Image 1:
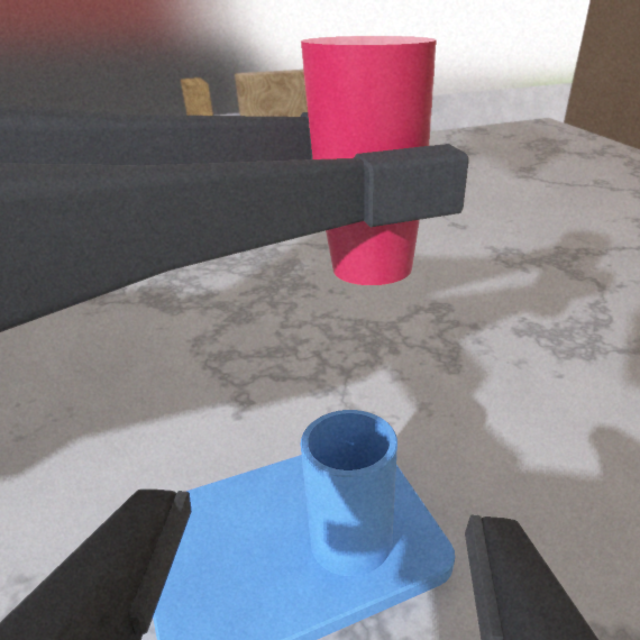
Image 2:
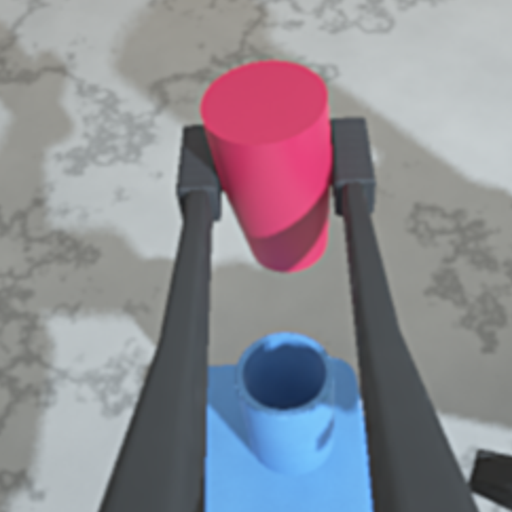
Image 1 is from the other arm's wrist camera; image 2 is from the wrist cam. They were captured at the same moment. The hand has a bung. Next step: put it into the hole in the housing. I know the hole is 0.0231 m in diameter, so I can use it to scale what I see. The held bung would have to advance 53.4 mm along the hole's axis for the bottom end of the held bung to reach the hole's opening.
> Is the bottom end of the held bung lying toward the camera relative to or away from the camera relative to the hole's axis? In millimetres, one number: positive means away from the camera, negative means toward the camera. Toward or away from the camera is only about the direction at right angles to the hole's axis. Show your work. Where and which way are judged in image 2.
Image 2: tip at (288, 241), hole at (284, 373)
Image 1: tip at (372, 268), hole at (349, 440)
Let g be the gap along the axis, d the offset away from image 2's camera, and s the offset to the right in image 2
s ≈ 4.0 mm
In image 2 it looks 29.2 mm out along the axis: 0.47 g + 0.88 d - 0.02 s = 29.2
In image 1 it looks 37.3 mm out along the axis: 0.72 g + 0.27 d - 0.64 s = 37.3
Solving: g = 53.6 mm, d = 4.6 mm
Answer: +4.6
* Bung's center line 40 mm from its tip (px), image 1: (368, 52)
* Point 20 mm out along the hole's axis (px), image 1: (347, 384)
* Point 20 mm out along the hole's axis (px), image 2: (280, 337)
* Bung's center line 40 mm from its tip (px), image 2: (264, 107)
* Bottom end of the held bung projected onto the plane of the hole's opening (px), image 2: (297, 357)
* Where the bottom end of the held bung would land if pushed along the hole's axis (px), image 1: (370, 444)
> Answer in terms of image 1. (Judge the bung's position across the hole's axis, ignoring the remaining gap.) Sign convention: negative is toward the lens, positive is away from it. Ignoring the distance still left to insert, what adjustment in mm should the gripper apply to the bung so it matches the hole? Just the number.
1.6
